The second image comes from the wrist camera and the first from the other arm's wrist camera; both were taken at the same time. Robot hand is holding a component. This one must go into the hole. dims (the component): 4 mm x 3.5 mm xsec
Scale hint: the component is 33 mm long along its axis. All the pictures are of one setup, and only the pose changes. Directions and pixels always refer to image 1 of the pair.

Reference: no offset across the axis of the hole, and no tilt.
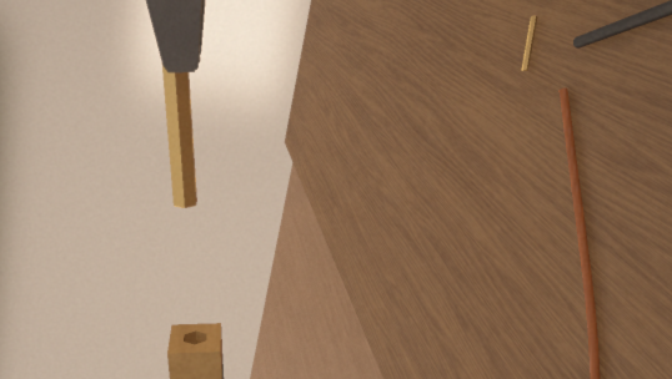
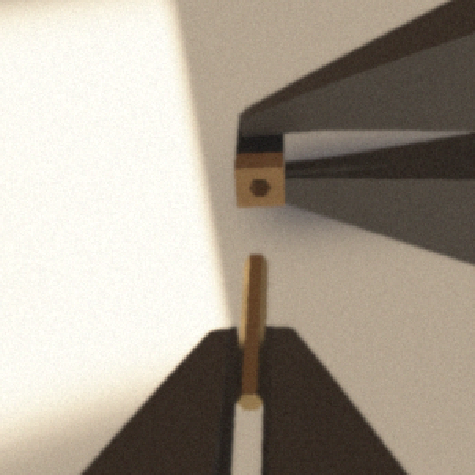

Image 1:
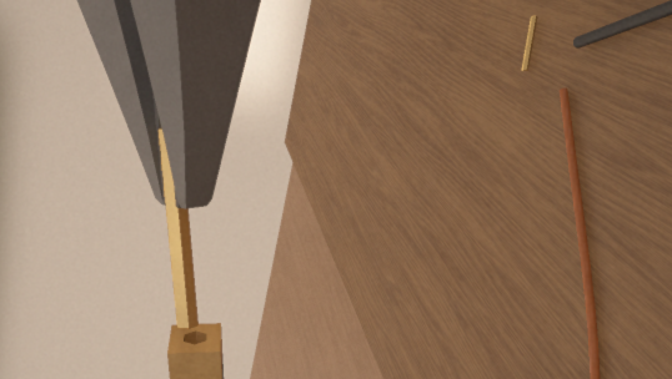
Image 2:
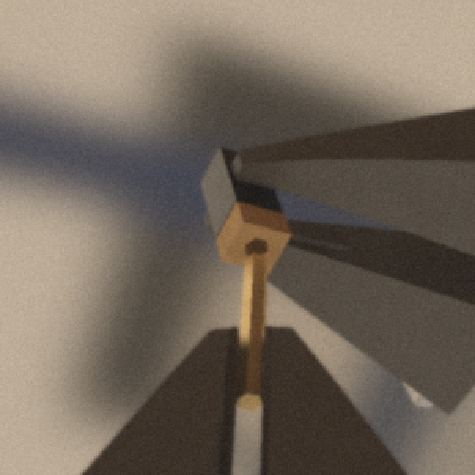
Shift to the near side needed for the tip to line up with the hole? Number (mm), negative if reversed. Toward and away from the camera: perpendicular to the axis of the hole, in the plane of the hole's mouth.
0.1
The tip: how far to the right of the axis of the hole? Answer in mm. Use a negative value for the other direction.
-1.1
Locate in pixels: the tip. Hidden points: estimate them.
(187, 325)
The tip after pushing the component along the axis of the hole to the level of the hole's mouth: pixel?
(188, 337)

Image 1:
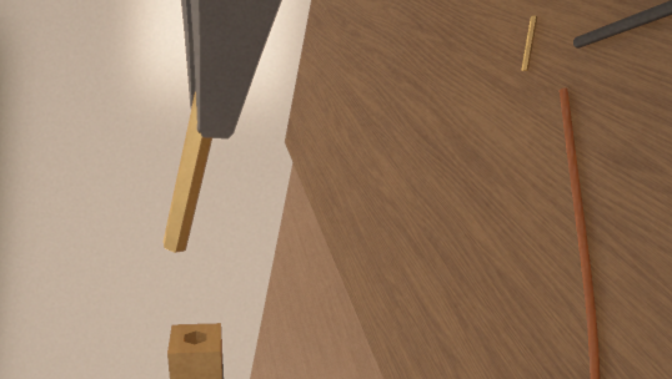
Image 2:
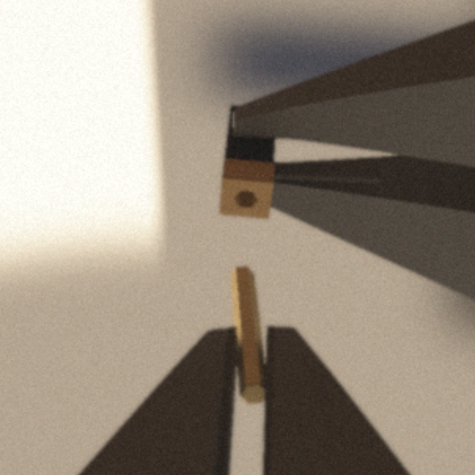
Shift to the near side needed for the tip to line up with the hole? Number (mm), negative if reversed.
-0.3
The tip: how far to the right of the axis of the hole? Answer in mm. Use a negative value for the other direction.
-2.3
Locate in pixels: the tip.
(174, 247)
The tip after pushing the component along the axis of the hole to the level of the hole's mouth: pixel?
(181, 339)

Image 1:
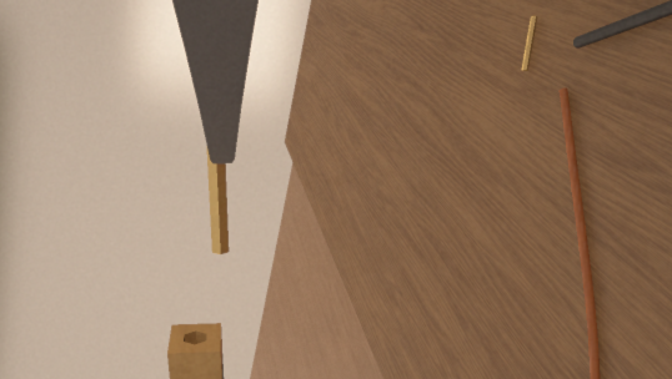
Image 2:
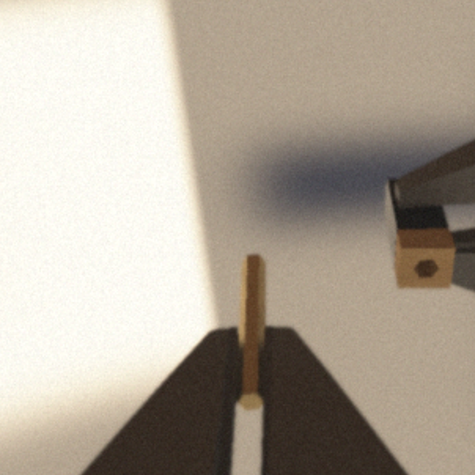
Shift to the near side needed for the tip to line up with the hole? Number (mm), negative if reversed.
29.5
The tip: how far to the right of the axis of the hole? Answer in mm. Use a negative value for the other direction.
5.7
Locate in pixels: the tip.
(220, 251)
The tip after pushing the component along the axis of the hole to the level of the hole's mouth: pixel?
(221, 262)

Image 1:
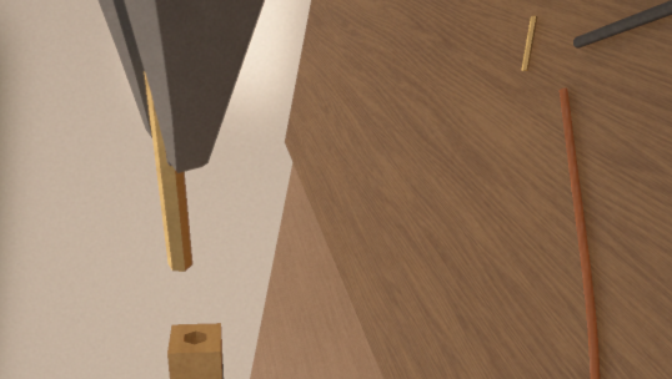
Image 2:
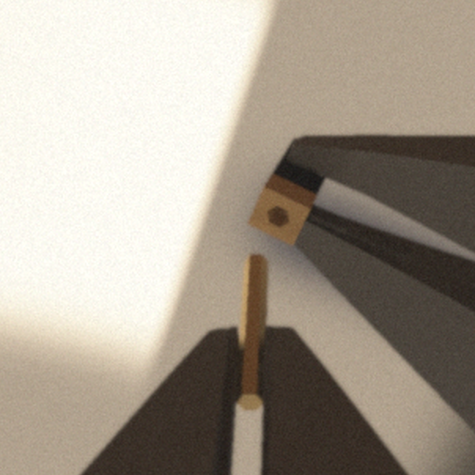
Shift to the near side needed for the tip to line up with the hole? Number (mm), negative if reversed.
-0.2
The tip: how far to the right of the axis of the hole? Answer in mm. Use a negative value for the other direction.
-1.5
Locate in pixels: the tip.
(180, 265)
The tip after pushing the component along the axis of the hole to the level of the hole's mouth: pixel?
(186, 338)

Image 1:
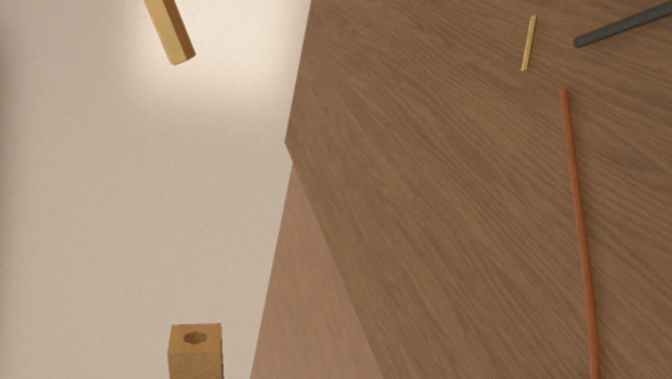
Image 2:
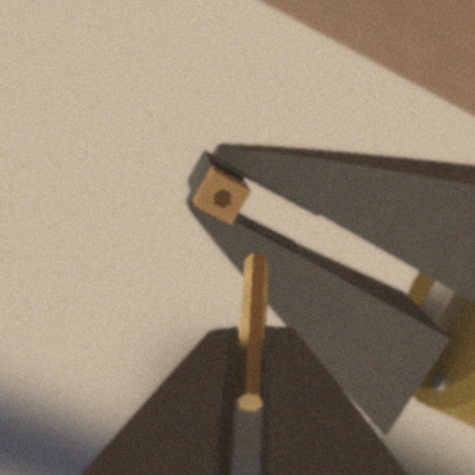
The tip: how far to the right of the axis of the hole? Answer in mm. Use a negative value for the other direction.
1.2
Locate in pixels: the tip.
(183, 60)
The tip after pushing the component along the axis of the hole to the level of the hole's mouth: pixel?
(202, 337)
